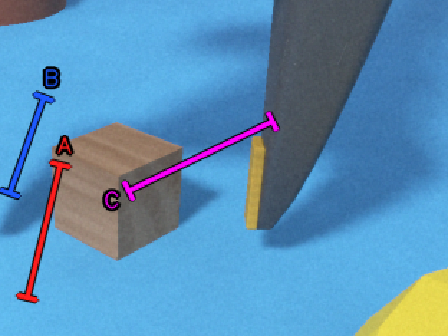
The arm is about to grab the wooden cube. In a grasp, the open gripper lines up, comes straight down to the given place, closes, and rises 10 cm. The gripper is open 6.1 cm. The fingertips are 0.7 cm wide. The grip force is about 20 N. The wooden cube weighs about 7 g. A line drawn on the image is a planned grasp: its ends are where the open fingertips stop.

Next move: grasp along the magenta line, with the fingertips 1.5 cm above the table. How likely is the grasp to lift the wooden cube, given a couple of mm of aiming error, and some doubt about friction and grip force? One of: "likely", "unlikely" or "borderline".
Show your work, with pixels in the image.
Open fingertips: (128, 190) and (272, 121)
Way in: a finger hits the wooden cube at (132, 169).
Answer: unlikely
